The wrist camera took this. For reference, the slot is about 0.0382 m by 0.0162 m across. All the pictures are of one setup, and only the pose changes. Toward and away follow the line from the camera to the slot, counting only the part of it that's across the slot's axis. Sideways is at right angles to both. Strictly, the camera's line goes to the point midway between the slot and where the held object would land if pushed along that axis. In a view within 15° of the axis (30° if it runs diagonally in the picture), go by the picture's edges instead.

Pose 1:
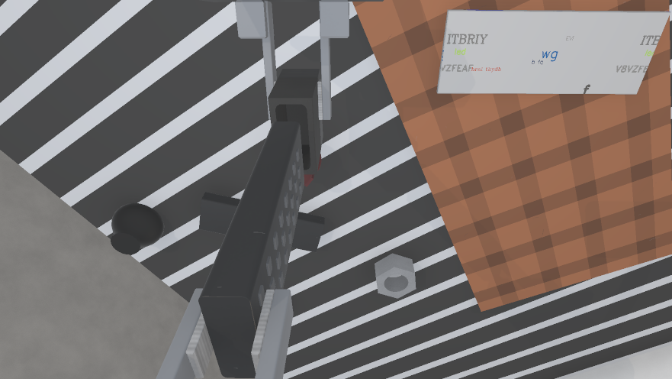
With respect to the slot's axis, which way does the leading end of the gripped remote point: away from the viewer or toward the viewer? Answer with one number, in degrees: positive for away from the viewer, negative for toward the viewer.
0
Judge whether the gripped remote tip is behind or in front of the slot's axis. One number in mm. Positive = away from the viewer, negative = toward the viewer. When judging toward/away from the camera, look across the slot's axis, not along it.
0.0
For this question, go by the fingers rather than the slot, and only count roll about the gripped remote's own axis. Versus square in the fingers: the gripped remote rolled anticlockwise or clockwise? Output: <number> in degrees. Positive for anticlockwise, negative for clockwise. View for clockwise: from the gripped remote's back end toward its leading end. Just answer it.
0
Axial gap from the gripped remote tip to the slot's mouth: 18.4 mm

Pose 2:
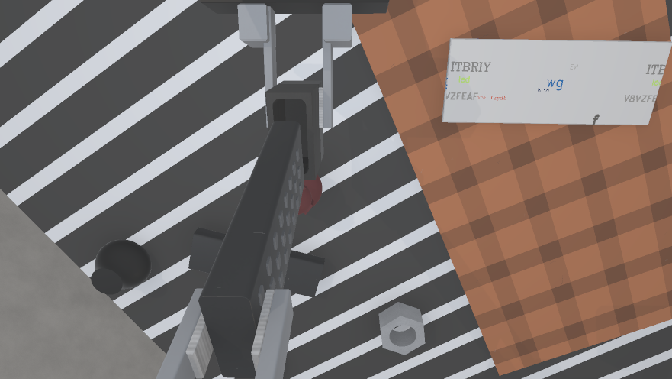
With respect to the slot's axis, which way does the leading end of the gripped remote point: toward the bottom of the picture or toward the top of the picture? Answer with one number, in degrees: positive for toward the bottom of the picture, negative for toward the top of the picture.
-12
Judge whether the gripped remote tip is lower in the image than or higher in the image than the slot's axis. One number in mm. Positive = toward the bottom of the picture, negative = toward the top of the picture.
7.5
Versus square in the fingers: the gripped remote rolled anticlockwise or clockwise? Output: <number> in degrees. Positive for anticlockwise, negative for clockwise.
0
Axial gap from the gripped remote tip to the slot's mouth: 3.8 mm

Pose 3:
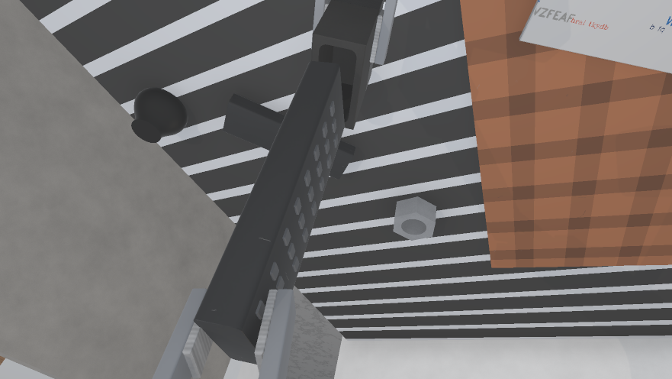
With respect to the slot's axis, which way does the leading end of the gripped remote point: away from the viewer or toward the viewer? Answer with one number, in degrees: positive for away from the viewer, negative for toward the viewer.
-4
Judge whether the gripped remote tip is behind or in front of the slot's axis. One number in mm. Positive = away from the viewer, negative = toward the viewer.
0.9
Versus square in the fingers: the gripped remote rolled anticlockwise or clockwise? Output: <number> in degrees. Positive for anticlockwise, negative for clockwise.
2
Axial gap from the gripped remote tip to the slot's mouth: 7.6 mm

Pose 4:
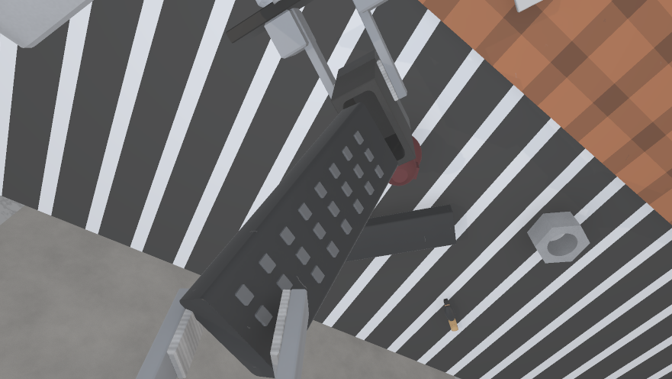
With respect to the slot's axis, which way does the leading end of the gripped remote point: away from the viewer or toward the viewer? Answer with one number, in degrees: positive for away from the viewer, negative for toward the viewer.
-8
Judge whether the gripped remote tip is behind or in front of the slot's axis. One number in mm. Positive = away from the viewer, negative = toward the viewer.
1.2
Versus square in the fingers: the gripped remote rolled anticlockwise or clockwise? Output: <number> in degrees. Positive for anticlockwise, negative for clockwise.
33
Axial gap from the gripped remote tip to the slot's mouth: 5.9 mm

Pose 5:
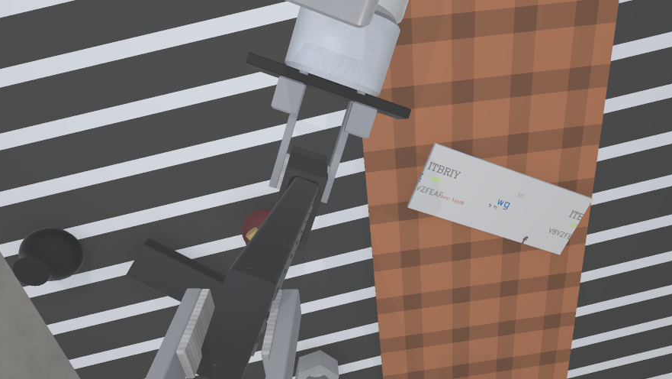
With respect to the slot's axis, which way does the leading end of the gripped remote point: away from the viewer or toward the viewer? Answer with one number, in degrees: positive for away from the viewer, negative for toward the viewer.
4
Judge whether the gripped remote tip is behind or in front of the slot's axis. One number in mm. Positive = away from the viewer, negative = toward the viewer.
-2.4
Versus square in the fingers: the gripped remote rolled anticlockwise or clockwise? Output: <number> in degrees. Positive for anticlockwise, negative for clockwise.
-22
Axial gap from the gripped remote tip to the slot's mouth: 6.2 mm

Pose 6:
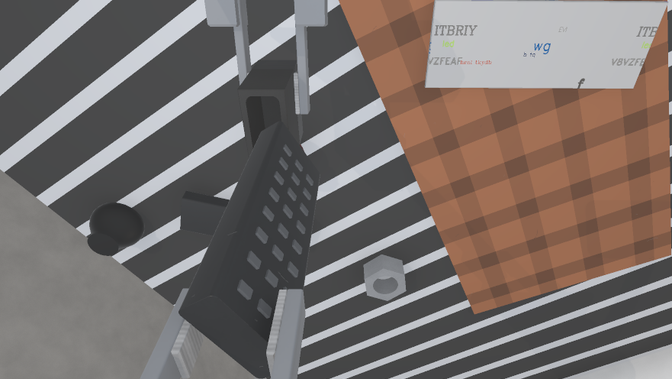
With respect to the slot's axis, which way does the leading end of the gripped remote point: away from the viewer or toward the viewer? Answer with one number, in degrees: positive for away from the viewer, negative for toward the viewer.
0
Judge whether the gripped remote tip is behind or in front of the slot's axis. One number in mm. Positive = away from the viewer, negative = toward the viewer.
2.4
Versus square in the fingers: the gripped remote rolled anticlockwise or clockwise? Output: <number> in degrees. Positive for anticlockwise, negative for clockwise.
30
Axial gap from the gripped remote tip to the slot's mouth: 7.8 mm

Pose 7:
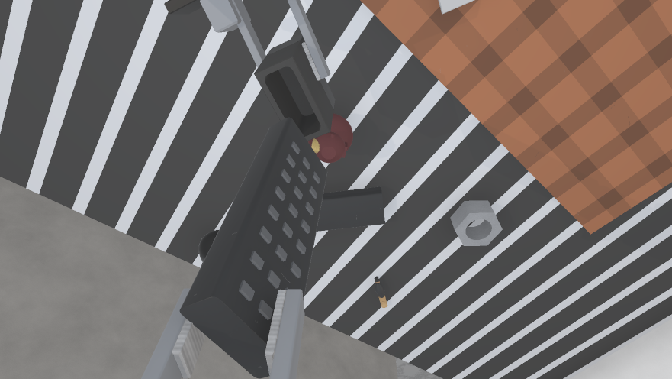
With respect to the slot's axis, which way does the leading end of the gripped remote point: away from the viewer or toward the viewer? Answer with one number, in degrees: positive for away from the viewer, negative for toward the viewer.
-1
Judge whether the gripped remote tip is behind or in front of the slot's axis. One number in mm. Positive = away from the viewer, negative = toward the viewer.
10.5
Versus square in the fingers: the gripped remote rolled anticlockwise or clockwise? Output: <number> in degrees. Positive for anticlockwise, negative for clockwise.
29
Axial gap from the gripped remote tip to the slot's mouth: 28.2 mm

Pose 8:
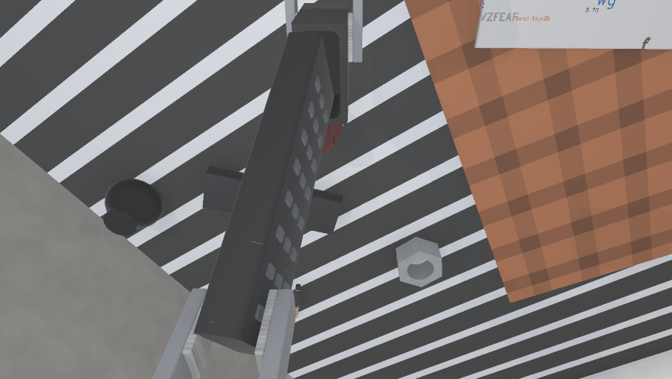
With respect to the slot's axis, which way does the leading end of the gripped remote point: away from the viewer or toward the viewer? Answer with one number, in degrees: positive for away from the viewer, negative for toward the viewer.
-30
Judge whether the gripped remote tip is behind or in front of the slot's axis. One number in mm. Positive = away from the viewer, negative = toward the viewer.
-5.9
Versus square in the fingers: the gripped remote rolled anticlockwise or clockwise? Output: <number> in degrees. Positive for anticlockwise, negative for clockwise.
6
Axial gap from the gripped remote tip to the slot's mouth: 10.1 mm
